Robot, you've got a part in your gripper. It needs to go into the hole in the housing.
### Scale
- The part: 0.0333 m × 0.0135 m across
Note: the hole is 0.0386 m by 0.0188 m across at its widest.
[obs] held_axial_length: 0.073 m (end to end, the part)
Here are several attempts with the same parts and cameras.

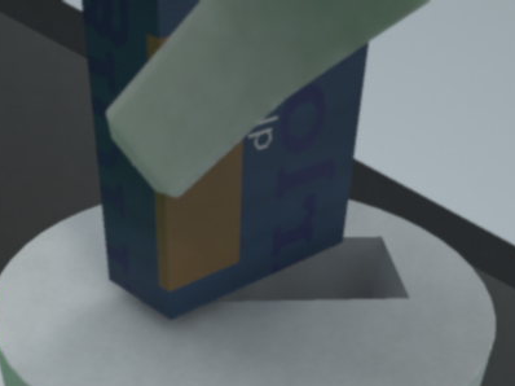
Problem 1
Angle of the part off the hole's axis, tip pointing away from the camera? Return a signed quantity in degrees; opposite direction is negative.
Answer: 0
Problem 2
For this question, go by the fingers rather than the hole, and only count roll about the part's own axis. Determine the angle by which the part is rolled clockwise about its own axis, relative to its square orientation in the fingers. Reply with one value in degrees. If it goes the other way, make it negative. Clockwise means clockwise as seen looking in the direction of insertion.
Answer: 25
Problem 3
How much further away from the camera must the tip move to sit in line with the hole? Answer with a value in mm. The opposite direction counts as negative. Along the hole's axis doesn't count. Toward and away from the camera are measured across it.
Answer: 2
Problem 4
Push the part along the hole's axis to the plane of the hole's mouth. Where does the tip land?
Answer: [230, 273]

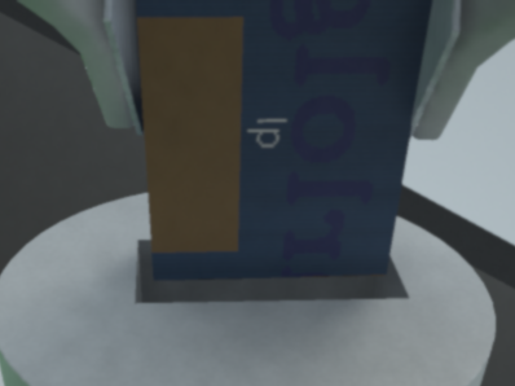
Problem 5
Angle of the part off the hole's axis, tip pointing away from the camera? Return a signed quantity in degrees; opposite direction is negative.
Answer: 0
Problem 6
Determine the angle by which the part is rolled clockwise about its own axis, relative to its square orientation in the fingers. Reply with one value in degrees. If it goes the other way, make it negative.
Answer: -7
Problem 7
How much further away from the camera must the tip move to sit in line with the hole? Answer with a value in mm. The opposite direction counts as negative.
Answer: -1
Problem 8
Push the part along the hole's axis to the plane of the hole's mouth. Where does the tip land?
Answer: [265, 263]

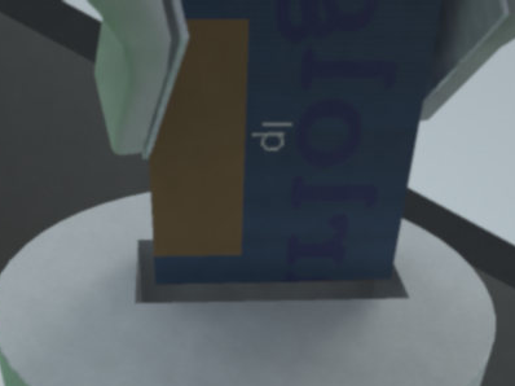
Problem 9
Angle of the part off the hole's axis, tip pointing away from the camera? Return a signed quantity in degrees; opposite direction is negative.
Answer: 0
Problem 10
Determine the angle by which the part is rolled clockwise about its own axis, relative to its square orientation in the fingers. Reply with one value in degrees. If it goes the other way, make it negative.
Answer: 16
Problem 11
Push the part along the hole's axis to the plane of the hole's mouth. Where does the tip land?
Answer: [268, 267]

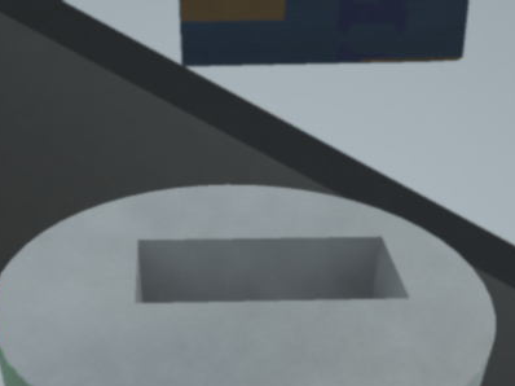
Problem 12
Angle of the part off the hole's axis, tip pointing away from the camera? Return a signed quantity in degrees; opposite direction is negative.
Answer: -16
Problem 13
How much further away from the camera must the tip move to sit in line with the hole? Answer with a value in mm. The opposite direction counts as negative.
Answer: -2
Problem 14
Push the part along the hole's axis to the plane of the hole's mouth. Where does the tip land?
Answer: [296, 261]

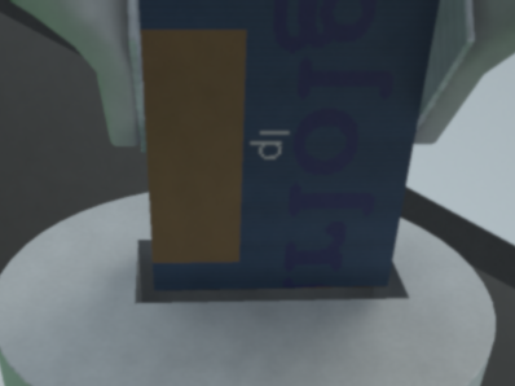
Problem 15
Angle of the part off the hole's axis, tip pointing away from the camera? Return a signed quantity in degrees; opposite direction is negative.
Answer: 0
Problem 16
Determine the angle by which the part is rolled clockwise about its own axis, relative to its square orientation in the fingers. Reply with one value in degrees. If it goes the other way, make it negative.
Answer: 0
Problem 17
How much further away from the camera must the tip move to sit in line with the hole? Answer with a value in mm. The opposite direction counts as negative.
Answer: 0
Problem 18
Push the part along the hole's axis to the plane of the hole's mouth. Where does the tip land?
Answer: [266, 267]

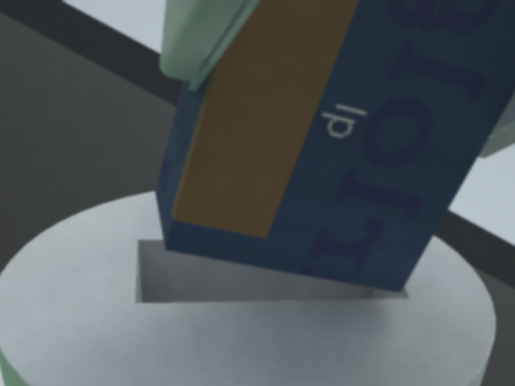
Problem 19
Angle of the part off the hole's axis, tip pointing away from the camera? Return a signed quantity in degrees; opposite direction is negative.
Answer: 3
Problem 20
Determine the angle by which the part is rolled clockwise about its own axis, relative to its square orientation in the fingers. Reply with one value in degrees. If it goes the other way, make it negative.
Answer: 0
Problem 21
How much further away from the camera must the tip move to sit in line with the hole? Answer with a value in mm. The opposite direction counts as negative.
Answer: 7
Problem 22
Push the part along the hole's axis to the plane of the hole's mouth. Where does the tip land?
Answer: [275, 291]

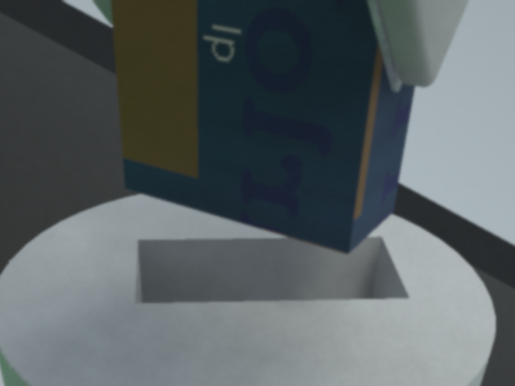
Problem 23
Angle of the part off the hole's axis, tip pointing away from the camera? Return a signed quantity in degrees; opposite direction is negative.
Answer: 0
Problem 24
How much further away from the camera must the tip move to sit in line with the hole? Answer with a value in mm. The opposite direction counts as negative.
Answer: 5
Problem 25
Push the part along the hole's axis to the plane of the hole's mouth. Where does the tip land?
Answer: [252, 284]

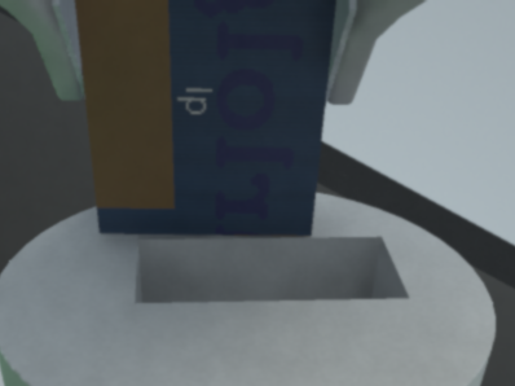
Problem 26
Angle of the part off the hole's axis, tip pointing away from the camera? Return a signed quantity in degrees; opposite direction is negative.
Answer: 2
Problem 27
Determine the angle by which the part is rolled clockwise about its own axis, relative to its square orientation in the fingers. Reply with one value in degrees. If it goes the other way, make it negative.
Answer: 0
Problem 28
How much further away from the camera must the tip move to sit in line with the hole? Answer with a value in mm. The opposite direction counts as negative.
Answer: -16
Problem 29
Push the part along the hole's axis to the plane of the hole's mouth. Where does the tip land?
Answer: [206, 218]
